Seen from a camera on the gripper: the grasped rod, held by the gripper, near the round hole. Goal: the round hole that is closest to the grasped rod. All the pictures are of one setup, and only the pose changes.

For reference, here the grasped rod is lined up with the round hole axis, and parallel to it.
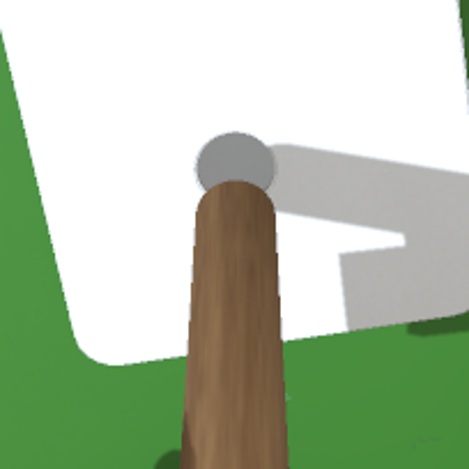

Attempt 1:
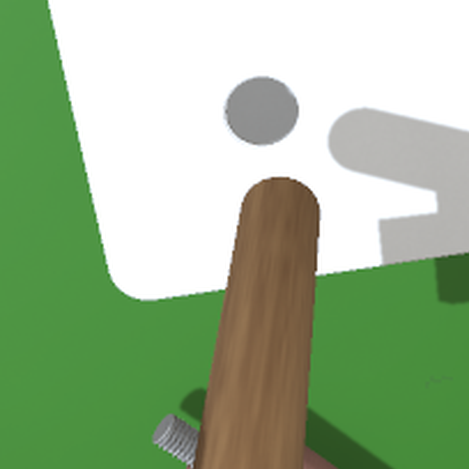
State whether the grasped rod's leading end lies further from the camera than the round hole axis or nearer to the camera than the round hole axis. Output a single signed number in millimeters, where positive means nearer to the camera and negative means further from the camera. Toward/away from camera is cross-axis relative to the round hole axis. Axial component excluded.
-1.9

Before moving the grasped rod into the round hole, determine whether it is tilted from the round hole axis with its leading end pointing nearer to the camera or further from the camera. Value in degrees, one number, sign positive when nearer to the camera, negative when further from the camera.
0.3

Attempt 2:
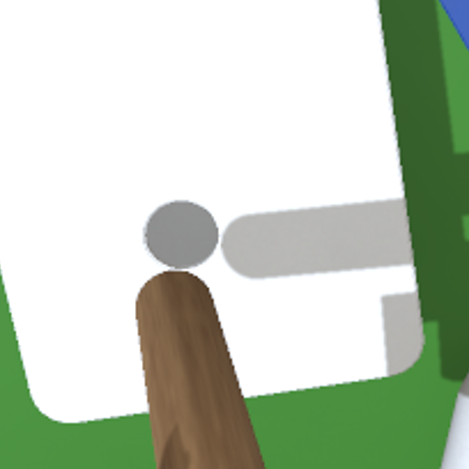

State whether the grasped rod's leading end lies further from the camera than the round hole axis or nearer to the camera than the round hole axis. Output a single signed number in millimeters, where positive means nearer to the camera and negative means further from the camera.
0.2

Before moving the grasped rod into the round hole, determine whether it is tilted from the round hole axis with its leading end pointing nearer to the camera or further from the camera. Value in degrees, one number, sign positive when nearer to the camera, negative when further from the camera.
-8.4

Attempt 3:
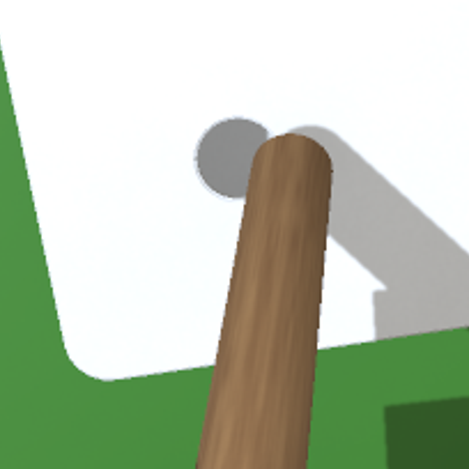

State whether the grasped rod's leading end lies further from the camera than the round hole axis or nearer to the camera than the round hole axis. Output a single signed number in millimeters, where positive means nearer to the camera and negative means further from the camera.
0.3

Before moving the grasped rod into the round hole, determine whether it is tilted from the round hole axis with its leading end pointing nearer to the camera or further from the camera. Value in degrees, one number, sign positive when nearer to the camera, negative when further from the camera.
13.1

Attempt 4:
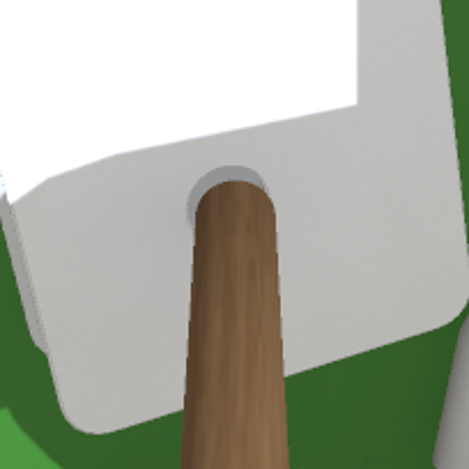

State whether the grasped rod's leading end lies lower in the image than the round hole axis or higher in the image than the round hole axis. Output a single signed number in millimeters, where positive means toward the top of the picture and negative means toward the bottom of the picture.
0.2

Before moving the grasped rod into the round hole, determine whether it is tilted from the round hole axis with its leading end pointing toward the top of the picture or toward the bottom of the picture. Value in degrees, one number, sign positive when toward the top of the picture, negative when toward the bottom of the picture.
1.4

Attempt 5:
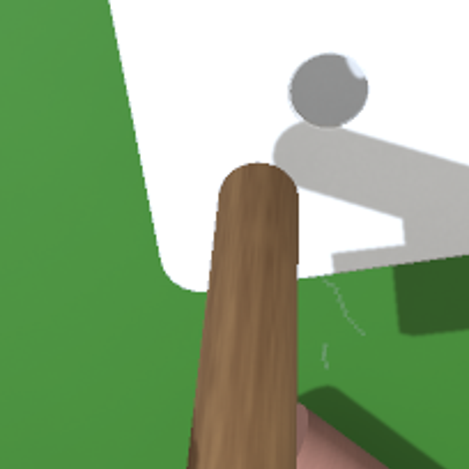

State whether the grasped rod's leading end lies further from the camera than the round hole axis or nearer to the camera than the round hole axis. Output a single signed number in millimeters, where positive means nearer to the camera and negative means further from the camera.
-6.5

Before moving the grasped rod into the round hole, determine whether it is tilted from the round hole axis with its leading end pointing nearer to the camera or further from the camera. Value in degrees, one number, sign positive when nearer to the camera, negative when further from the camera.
1.7

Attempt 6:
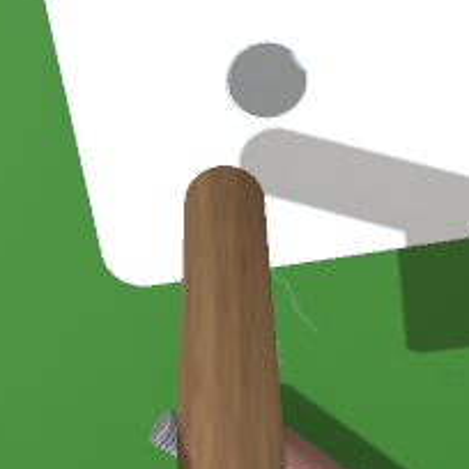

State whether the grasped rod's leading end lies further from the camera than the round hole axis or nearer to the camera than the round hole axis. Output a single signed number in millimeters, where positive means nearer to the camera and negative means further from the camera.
-10.0

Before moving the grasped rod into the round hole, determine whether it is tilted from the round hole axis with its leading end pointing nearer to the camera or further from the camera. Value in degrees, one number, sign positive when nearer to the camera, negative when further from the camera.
2.2
